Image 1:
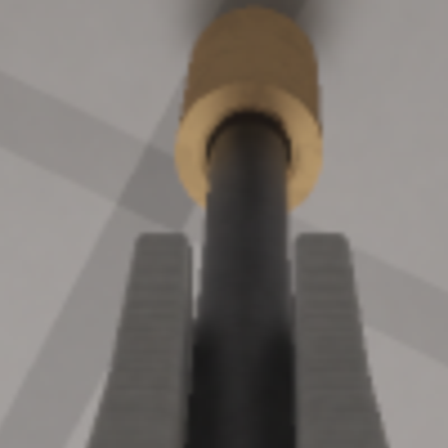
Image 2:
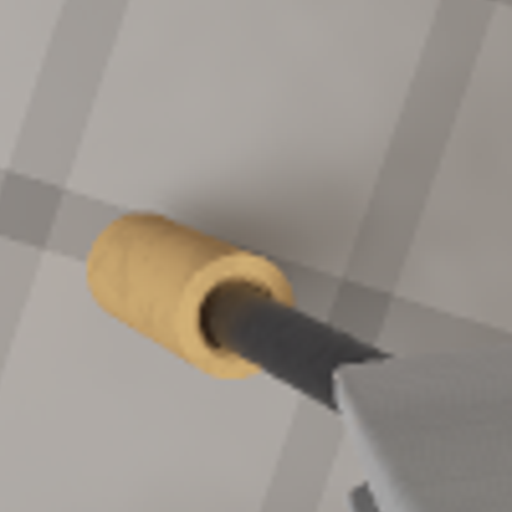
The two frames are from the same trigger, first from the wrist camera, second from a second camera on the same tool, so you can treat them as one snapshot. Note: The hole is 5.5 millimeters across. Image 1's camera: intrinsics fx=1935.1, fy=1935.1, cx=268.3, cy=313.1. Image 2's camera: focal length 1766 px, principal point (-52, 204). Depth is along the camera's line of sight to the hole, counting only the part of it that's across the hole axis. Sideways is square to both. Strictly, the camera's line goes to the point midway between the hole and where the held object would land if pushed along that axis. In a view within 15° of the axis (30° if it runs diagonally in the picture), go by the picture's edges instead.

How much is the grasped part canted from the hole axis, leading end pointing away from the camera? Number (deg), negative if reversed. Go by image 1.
0

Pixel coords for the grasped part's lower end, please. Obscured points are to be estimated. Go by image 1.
(248, 155)

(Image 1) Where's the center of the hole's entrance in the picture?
(249, 154)

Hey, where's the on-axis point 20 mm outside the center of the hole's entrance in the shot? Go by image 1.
(242, 269)

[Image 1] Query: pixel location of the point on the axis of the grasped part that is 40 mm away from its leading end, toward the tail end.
(240, 436)

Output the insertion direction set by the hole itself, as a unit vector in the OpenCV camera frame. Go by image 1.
[0.01, -0.39, 0.92]

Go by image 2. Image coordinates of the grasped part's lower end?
(237, 317)

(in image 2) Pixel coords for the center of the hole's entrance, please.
(236, 317)

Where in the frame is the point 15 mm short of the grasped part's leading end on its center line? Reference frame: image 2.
(334, 368)

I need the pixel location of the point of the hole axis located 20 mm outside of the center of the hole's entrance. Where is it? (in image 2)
(370, 386)

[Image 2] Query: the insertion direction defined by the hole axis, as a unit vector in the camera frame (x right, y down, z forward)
[-0.26, -0.15, 0.95]

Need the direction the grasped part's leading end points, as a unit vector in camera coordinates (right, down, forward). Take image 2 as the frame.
[-0.27, -0.16, 0.95]

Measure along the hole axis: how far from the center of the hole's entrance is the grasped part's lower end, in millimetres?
0 mm

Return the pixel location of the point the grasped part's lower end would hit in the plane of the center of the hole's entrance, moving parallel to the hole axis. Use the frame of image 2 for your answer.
(236, 317)

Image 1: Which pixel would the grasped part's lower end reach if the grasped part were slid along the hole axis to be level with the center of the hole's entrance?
(249, 154)
